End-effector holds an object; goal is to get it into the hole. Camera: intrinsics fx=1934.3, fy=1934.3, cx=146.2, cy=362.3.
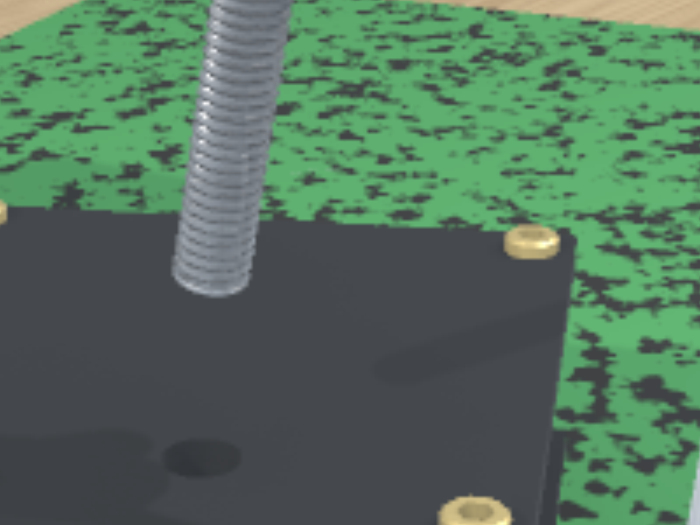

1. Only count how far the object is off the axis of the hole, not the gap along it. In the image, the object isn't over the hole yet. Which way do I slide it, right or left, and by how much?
Left, 1 mm
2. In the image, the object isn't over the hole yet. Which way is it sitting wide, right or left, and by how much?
Right, 1 mm
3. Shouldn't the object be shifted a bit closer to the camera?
Yes
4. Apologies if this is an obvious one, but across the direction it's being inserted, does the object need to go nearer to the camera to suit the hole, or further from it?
nearer
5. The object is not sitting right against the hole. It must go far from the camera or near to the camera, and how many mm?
Near to the camera, by 3 mm.
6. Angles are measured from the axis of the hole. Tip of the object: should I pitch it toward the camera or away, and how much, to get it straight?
Toward, 6.8°
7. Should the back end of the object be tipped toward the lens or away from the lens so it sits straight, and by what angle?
Away from the lens, 6.8°
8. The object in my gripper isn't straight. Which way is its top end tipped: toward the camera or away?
Toward the camera.
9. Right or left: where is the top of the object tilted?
right
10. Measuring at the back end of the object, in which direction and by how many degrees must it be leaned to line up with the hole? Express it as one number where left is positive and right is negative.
+8.9°
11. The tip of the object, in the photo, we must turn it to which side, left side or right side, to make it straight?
right
